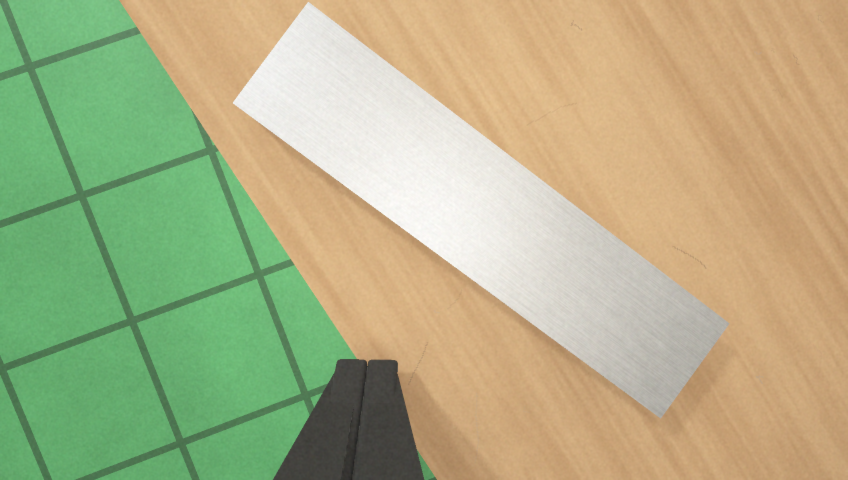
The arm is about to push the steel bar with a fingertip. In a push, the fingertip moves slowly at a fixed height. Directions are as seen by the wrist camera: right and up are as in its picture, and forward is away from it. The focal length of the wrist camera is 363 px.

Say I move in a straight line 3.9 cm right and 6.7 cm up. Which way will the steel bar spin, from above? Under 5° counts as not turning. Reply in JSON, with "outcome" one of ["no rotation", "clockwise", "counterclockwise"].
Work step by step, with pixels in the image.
The push goes from (368, 369) to (505, 137).
In the image, it goes mostly up.
The center of mass is at (485, 218).
The push's line passes left of the center of mass.
Pushing up, left of the center of mass, turns it clockwise.
Answer: {"outcome": "clockwise"}
